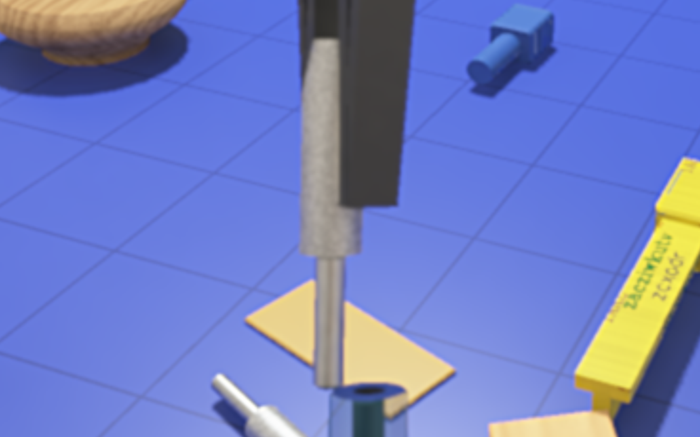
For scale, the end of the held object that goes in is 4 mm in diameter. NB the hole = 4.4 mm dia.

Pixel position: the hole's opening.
(369, 391)
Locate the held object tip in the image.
(328, 387)
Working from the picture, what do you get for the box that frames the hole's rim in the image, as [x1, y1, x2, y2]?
[352, 386, 385, 395]
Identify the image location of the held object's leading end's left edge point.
(317, 387)
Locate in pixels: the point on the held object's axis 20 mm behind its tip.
(331, 237)
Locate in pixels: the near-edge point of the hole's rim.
(369, 395)
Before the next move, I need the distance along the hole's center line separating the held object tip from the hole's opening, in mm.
1.2
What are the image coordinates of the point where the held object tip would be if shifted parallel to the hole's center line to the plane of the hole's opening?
(328, 396)
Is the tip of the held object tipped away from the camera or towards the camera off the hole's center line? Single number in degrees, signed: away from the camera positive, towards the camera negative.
0
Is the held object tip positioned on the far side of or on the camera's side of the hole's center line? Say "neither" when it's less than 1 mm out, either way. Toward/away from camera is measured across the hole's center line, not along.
Camera's side
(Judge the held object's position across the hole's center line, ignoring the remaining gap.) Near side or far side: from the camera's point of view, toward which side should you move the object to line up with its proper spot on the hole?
Far side
